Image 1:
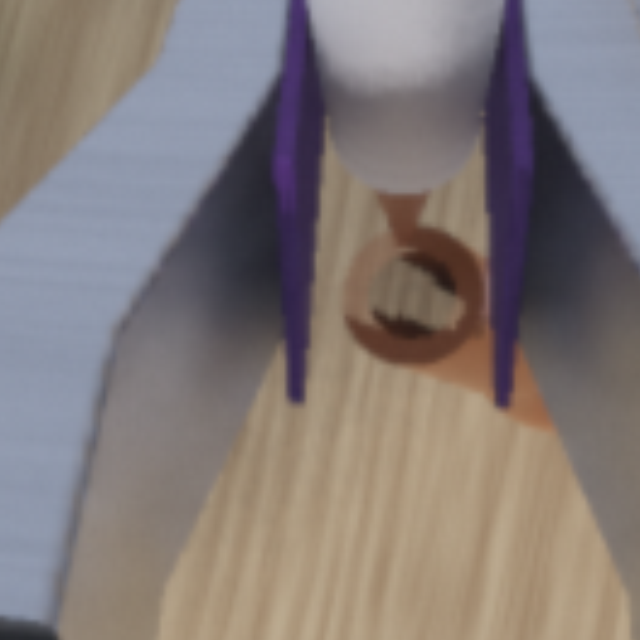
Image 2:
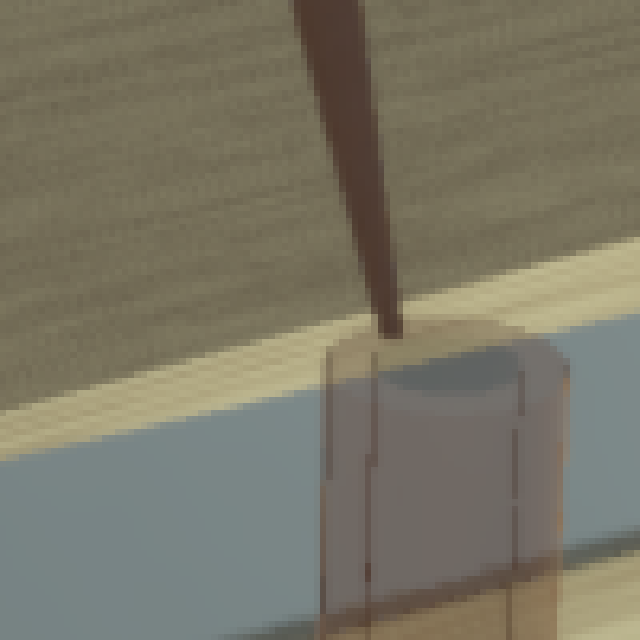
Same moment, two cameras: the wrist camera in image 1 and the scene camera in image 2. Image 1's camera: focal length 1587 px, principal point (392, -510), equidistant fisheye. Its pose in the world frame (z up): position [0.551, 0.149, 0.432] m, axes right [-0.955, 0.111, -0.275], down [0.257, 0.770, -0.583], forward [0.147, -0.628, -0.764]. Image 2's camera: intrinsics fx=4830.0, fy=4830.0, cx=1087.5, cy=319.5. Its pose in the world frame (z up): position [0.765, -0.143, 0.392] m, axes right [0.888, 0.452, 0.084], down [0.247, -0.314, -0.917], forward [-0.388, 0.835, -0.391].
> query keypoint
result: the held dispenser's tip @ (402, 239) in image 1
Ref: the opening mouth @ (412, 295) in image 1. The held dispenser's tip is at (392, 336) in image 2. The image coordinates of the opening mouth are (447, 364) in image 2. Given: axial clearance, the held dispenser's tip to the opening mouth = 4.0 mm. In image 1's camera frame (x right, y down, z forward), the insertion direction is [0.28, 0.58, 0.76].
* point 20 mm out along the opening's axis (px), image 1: (360, 269)
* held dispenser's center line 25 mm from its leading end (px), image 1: (403, 193)
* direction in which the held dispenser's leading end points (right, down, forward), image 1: [0.00, 0.61, 0.79]
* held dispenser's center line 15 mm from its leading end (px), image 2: (350, 124)
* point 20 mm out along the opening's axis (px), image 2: (456, 95)
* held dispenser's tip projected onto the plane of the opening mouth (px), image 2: (390, 389)
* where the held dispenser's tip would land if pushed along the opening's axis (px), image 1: (411, 245)
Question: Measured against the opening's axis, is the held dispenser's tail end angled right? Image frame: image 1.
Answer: yes
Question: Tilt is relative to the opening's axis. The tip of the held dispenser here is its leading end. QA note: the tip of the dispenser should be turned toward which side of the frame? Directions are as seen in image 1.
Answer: Right
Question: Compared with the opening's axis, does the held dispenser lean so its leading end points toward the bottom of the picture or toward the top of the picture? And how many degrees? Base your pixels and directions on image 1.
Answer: 0.5° down
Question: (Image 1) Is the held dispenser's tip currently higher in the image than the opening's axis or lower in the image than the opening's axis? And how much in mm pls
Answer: 6.0 mm higher
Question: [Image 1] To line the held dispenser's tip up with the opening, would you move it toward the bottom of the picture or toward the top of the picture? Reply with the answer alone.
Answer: down
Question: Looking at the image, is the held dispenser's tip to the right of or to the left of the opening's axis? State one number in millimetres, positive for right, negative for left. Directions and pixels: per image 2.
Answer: -3.8
